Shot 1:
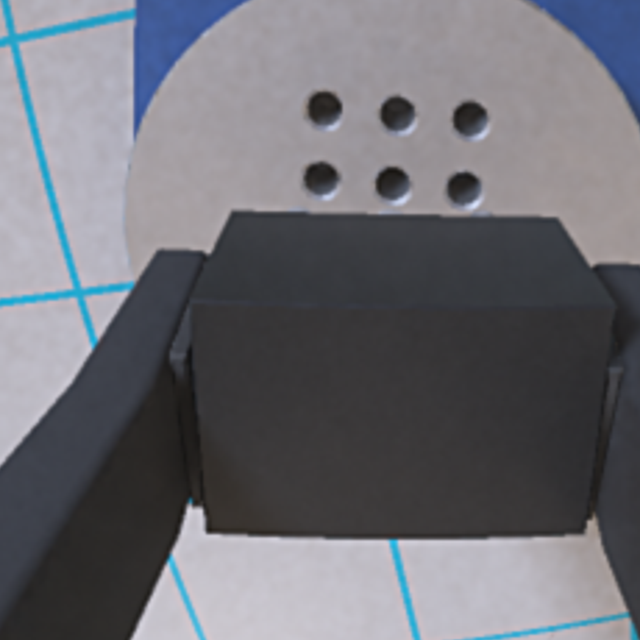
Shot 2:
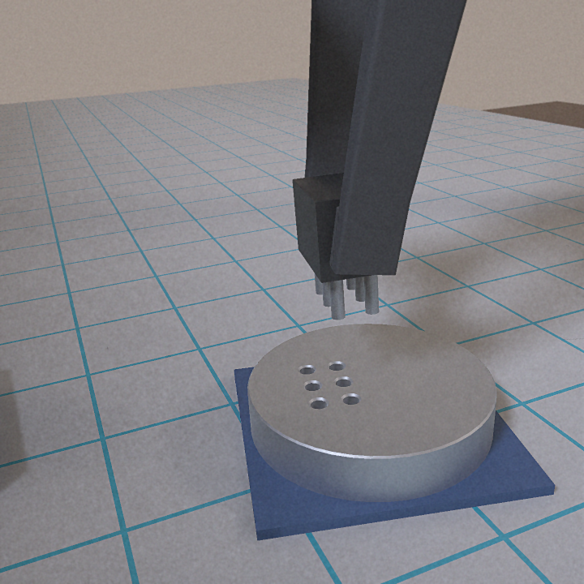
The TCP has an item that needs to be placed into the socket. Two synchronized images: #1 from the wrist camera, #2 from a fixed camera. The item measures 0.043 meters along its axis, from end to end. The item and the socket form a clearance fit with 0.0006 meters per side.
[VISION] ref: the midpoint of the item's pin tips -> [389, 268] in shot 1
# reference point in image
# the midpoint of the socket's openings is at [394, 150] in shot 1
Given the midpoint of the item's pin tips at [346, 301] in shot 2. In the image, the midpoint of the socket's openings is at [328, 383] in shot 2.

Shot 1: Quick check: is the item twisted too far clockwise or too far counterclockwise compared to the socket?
counterclockwise
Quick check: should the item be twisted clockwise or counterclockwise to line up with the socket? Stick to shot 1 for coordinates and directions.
clockwise
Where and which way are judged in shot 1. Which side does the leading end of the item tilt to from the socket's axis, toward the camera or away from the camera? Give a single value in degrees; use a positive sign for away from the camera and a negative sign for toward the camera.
+1.8
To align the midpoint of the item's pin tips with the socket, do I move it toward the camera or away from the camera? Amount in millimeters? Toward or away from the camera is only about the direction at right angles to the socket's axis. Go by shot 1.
Toward, 7.5 mm
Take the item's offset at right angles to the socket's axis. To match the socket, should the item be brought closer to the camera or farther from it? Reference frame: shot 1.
Closer
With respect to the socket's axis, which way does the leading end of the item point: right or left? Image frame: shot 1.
Left
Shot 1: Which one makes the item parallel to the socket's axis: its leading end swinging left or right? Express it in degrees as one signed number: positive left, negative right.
-2.5
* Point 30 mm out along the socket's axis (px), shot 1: [391, 207]
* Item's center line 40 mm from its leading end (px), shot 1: [399, 418]
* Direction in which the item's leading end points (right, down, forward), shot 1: [-0.05, -0.21, 0.98]
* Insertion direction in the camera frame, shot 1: [-0.01, -0.24, 0.97]
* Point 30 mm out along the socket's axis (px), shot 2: [326, 312]
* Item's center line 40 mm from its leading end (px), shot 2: [339, 192]
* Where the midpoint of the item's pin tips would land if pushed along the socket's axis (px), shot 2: [347, 380]
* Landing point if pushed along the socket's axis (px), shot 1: [393, 193]
